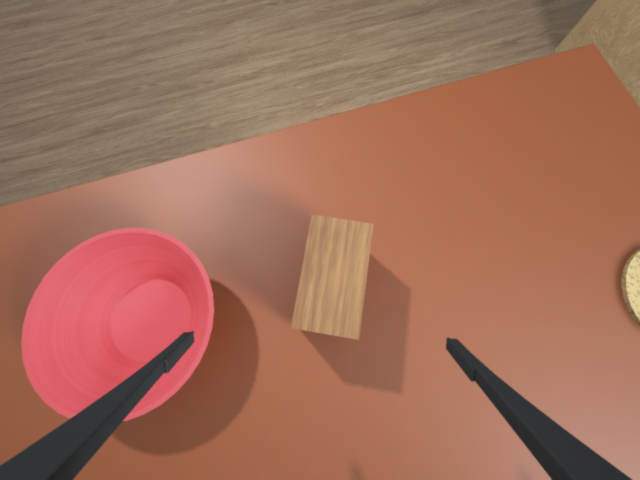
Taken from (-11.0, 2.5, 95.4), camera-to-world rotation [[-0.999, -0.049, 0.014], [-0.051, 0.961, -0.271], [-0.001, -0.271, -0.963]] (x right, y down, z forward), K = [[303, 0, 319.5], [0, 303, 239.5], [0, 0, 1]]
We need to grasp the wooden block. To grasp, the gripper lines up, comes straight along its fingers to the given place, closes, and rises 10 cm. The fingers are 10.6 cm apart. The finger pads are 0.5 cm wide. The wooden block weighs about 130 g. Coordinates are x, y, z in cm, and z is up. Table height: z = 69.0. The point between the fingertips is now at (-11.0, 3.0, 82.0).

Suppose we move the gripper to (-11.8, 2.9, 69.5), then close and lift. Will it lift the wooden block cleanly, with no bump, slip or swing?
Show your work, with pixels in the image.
Open fingertips: (264, 329) and (393, 332)
Their height above the table: 0.5 cm
Way in: clear.
The fingers overlap it by 1.4 cm from their tips.
They only catch its edge, so the first finger pushes it aside.
Answer: No.

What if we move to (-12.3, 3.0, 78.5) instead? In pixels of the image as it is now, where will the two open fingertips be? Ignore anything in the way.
(244, 335) and (443, 340)

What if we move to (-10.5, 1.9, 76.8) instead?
(223, 312) and (400, 316)

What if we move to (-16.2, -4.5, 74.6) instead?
(323, 227) and (470, 231)

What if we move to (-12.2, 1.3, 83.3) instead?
(218, 293) and (486, 300)
